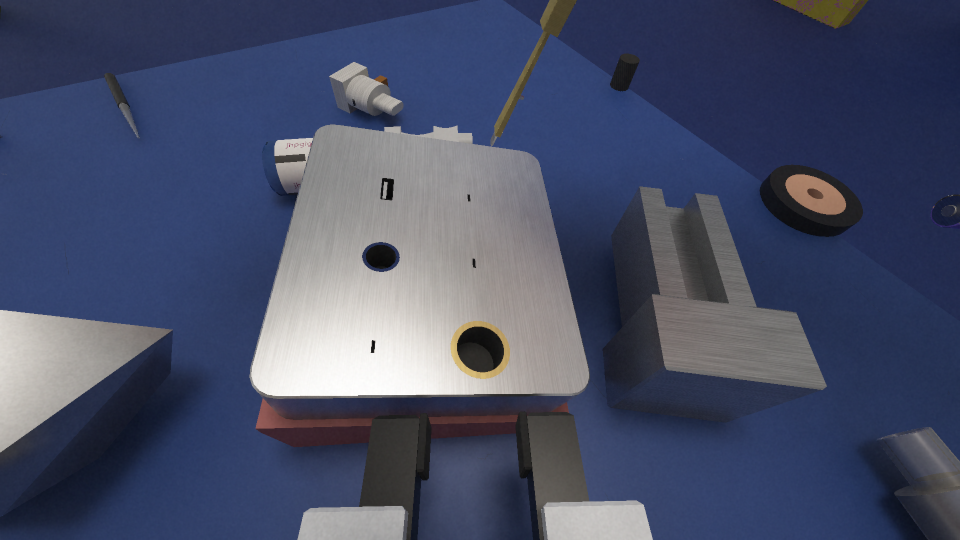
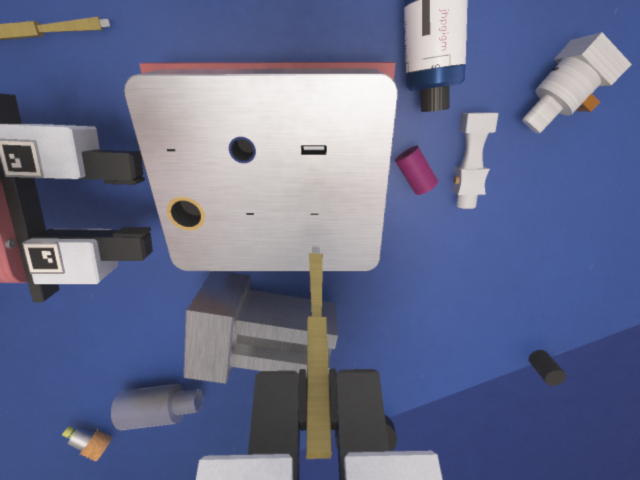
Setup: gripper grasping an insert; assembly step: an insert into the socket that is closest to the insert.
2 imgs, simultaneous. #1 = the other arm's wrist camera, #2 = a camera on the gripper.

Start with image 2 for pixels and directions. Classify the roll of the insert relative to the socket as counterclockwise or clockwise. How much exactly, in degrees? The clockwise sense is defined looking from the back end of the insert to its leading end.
Can't tell exactly from this view: probably between 21 degrees clockwise and 12 degrees counterclockwise. A closer look or another angle would help.
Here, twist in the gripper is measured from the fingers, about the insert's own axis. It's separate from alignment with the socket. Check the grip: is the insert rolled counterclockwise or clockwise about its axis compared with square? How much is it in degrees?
Unclear from this view: somewhere between 18 degrees clockwise and 16 degrees counterclockwise. A closer look or another angle would help.
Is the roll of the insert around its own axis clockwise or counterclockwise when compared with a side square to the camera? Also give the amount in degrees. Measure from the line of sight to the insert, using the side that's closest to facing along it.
Unclear from this view: probably between 17 degrees clockwise and 21 degrees counterclockwise. A closer look or another angle would help.
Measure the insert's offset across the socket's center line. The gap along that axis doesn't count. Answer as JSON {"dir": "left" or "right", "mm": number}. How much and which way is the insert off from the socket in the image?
{"dir": "right", "mm": 1.2}
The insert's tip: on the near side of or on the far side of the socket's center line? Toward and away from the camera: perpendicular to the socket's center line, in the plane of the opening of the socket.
Far side
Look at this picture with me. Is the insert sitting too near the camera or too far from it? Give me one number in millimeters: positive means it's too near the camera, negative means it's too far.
-2.8 mm
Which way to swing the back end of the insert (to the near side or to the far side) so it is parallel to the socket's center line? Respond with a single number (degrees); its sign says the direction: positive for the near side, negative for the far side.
10
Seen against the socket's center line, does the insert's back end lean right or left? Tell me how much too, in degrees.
Right, 2 degrees
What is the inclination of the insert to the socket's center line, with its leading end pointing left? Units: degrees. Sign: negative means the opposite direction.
2
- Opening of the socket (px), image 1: (468, 197)
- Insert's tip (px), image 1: (491, 143)
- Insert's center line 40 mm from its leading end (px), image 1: (547, 31)
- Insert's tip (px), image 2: (315, 247)
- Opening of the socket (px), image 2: (314, 214)
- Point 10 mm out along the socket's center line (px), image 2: (314, 223)
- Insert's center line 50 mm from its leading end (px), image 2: (317, 342)
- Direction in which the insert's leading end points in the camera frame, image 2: [-0.02, -0.66, 0.75]
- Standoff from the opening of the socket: 27.8 mm
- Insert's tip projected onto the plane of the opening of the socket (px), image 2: (316, 219)
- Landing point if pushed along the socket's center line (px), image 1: (475, 196)
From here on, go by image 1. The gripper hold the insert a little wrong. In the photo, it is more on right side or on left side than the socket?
Right side
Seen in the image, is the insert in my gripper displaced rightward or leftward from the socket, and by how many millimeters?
Rightward, 2.5 mm
